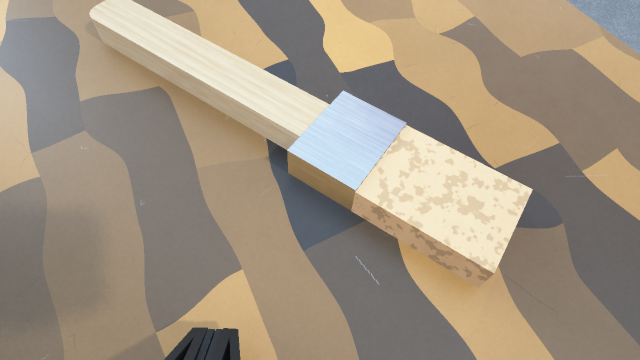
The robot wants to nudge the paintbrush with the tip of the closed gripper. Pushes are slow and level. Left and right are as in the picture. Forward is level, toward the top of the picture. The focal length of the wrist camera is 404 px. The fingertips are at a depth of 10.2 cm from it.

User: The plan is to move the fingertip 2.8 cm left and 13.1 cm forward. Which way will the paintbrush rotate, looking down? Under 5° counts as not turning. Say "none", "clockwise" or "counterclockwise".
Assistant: clockwise
